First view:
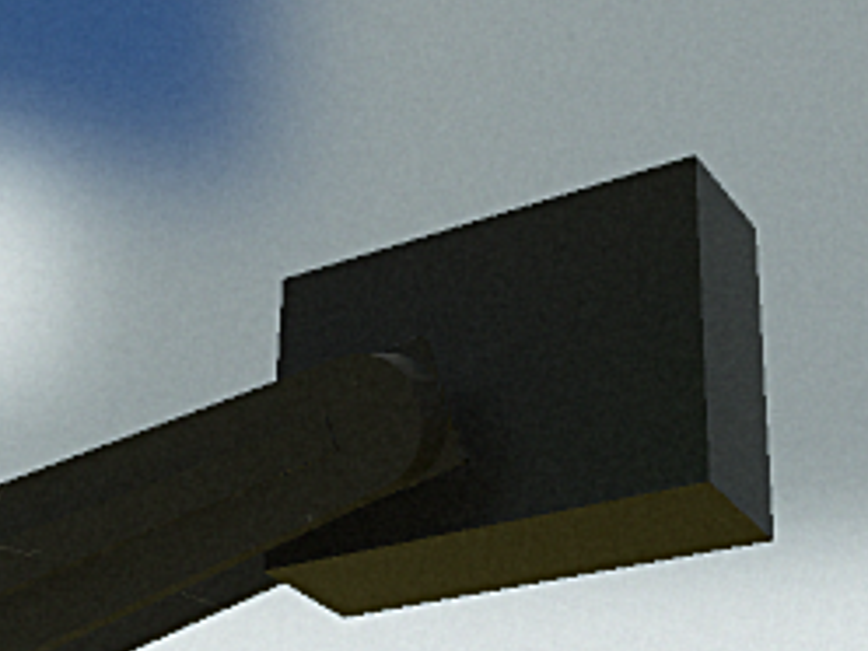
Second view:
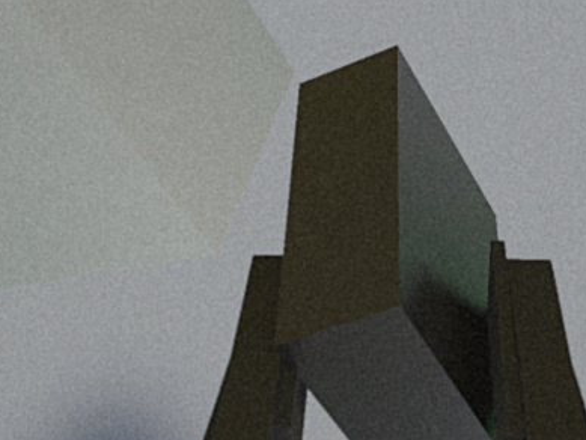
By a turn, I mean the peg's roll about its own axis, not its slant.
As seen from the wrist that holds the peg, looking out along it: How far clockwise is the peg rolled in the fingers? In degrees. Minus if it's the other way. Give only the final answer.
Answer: -25.7
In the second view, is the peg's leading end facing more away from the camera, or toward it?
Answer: away
